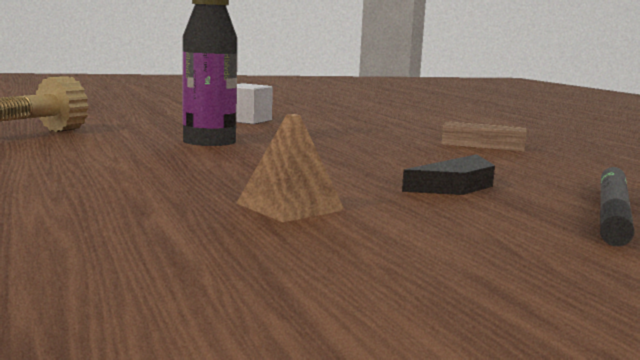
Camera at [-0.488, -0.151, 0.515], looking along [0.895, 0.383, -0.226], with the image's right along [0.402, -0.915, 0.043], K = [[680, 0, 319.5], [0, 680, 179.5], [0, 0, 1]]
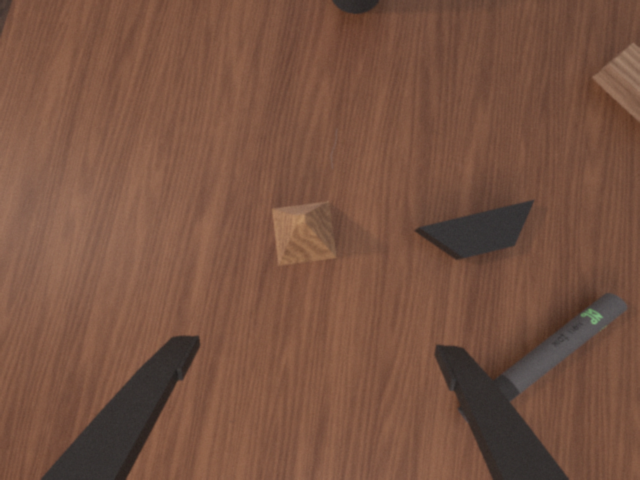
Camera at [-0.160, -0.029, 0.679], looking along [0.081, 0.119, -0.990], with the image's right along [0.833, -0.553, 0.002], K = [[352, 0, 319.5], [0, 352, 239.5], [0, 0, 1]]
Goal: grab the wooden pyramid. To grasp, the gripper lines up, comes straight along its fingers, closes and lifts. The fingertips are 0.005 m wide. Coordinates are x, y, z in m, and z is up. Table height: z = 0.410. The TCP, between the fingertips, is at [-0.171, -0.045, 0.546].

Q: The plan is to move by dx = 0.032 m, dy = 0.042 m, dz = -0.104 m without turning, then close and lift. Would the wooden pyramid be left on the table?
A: Yes

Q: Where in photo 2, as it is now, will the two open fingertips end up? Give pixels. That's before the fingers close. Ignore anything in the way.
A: [260, 239] and [386, 244]

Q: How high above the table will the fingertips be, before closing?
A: 0.032 m
